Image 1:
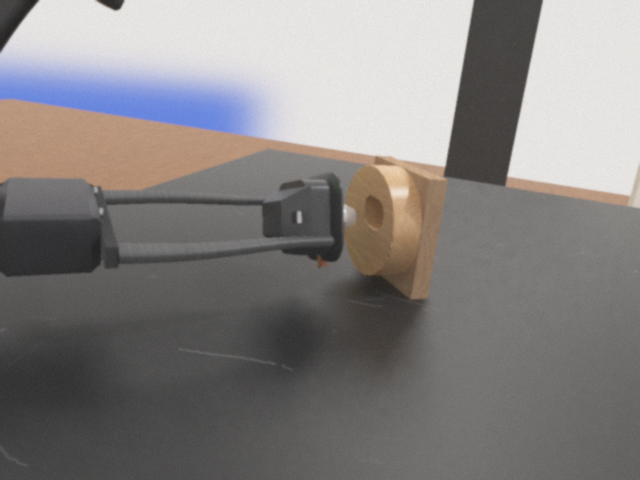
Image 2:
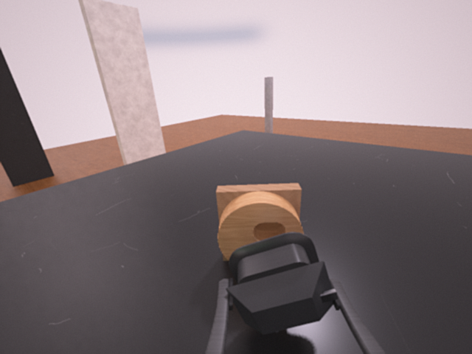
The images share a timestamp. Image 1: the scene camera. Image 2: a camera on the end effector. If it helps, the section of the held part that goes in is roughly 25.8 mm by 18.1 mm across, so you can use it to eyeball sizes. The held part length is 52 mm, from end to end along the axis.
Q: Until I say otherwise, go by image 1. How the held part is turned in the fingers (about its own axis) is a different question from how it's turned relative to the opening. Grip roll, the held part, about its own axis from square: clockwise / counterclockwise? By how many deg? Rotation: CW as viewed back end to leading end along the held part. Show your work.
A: Across its leading end, its midline runs from [349, 208] to [350, 226]
Square in the fingers, that would run from [351, 208] to [348, 225]
So it's rolled about 21° counterclockwise
=> counterclockwise, 21°

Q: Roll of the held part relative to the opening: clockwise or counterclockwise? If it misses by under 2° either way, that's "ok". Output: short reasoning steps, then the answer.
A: Across its leading end, its midline runs from [349, 208] to [350, 226]
Matched to the opening, that would run from [351, 208] to [348, 226]
So it's rolled about 18° counterclockwise
=> counterclockwise

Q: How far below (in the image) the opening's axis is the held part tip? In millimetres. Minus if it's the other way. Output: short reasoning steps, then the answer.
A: Leading end at [350, 217], opening at [373, 212]
Gap along the axis ≈ 15.9 mm
Pushed straight in, it lands at [372, 217]
Its miss has a component of 4.5 px down in the image
Scale that way ≈ 1.58 px/mm
Offset = 4.5 / 1.58 = 2.8 mm
=> 2.8

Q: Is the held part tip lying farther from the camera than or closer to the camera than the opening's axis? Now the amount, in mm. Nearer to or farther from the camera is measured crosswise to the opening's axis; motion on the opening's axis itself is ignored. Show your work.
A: Image 1: leading end at [350, 217], opening at [373, 212]
Image 2: leading end at [271, 249], opening at [269, 232]
Let g be the gap along the axis, d the offset away from image 1's camera, and s the offset downward in image 1
s ≈ 2.9 mm
In image 1 it looks 14.4 mm out along the axis: 0.89 g + 0.47 d = 14.4
In image 2 it looks -0.4 mm across the axis (right is positive): -0.99 d + 0.15 s = -0.4
Solving: g = 15.7 mm, d = 0.8 mm
=> farther, 0.8 mm

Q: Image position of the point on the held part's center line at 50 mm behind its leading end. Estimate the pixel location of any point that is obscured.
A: [274, 218]

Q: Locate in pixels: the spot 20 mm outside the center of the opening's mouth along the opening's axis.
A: [344, 212]

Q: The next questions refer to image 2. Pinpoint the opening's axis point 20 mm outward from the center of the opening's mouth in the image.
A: [272, 249]

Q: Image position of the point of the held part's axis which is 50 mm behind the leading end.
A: [285, 313]

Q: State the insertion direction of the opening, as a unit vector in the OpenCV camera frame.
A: [0.04, -0.40, 0.92]

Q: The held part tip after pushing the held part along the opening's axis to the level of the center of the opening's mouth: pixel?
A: [269, 235]

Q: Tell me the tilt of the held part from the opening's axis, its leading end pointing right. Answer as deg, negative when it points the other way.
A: -2
